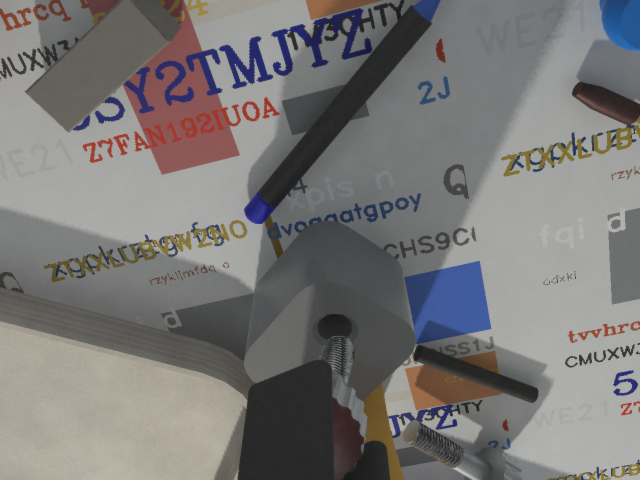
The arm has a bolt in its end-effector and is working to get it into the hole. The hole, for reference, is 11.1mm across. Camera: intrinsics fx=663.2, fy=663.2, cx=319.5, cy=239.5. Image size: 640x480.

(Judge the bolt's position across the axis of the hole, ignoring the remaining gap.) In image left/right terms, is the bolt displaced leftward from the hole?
No
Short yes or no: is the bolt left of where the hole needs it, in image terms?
No
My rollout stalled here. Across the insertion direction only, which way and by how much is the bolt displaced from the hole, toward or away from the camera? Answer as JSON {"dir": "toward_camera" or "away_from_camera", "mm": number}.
{"dir": "away_from_camera", "mm": 0.8}
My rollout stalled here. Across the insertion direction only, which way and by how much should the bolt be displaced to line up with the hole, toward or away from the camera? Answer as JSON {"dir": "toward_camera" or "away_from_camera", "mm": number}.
{"dir": "toward_camera", "mm": 0.8}
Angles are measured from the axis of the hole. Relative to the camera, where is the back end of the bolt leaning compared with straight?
Toward the camera
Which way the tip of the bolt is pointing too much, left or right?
It points too much to the right.
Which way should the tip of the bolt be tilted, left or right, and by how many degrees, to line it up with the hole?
Left, 8 degrees
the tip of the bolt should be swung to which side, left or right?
left
